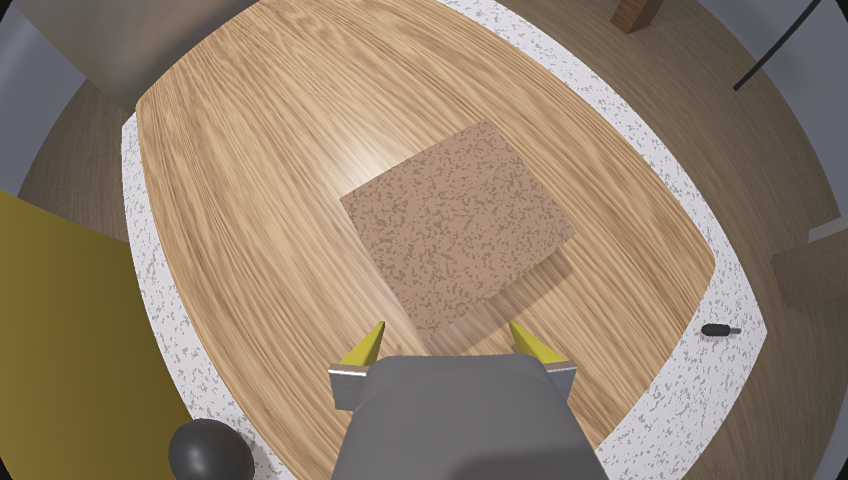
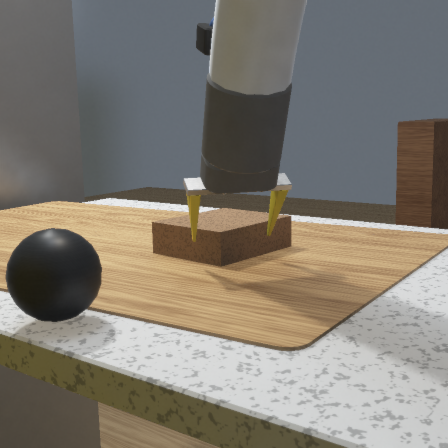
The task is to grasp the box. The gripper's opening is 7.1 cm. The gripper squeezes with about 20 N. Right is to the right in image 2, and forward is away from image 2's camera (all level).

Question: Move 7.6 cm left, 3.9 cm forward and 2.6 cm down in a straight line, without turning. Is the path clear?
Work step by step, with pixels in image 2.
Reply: Path of the gripper's tip: (231, 237) to (157, 257)
Height above the table: 2.5 cm to -0.1 cm
After 2.1 cm, a finger hits the box at (248, 237).
Answer: No
